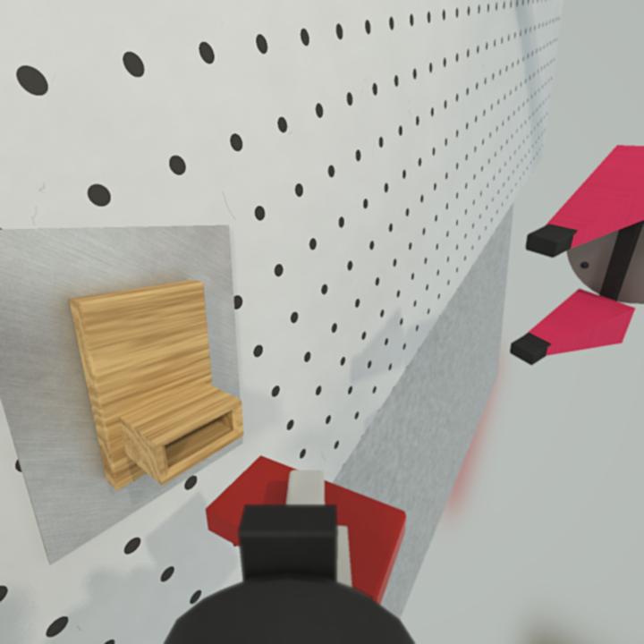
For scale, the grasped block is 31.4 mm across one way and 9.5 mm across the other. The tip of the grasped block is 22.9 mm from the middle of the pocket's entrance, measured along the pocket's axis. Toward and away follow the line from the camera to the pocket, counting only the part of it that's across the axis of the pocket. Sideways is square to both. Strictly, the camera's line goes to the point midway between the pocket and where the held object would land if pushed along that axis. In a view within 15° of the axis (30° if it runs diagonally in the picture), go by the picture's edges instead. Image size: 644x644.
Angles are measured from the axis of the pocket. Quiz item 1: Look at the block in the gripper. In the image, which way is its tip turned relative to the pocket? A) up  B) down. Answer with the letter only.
B
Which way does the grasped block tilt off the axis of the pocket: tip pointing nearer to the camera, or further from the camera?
Nearer
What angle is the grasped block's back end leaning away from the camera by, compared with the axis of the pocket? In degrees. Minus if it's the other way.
5.0
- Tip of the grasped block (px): (234, 488)
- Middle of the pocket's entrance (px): (205, 439)
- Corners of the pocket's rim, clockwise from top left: (167, 447), (234, 411), (236, 432), (170, 471)
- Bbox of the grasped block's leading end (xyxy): [205, 457, 258, 525]
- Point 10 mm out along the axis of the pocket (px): (219, 448)
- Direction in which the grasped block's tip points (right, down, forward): [-0.88, -0.14, 0.45]
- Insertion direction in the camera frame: [-0.79, -0.19, 0.58]
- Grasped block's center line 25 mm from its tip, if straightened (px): (281, 521)
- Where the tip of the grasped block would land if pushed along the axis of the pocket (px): (200, 463)
